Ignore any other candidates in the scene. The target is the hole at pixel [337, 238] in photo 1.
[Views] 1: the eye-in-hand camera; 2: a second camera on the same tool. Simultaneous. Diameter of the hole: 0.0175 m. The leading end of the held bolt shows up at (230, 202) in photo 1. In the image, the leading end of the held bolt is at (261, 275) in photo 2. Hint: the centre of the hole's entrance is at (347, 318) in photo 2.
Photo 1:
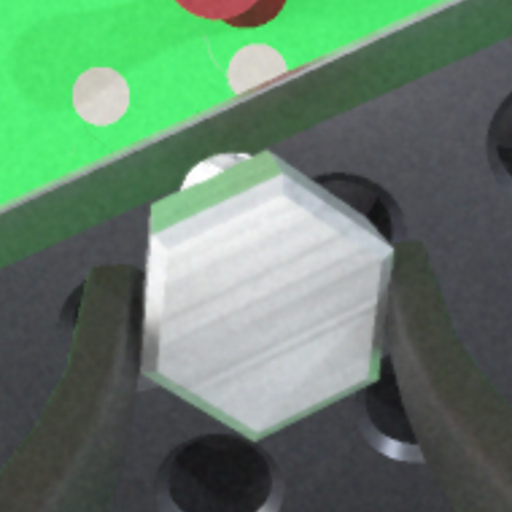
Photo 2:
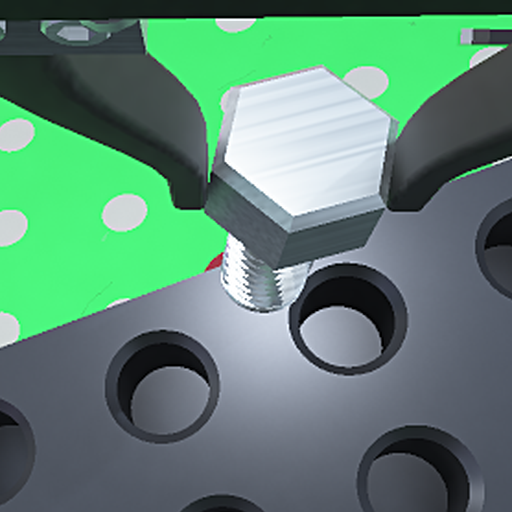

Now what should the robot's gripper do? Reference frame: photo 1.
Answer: Tilt the held bolt's tail end 7.8 deg left and 7.1 deg to the far side, pivoting on its tip. Move the held bolt 16.0 mm right and 7.1 mm to the far side. Then push it straight in.
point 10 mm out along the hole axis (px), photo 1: (341, 267)
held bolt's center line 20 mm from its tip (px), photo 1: (243, 240)
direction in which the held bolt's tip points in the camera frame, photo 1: [-0.16, -0.15, 0.98]
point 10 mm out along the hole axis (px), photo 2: (352, 303)
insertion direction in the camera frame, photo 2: [0.14, 0.26, 0.96]
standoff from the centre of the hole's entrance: 1.4 mm
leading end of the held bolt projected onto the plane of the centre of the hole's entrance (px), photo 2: (261, 277)
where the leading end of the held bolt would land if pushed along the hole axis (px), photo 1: (230, 198)
